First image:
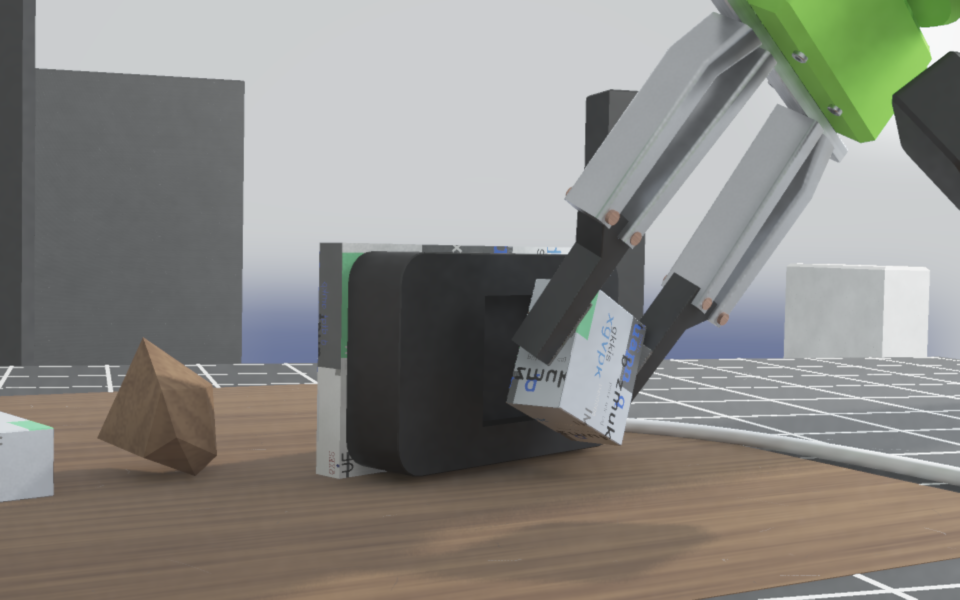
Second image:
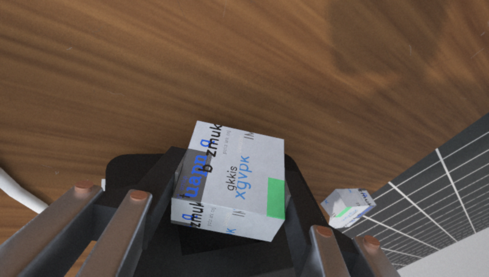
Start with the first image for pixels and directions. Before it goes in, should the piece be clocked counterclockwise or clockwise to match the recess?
counterclockwise
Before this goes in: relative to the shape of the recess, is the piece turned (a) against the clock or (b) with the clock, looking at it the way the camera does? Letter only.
b
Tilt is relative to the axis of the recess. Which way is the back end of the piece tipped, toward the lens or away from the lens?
Away from the lens
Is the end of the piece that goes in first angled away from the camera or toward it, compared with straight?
toward
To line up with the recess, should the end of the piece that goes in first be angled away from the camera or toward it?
away
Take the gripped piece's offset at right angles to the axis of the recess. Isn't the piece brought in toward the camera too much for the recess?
Yes
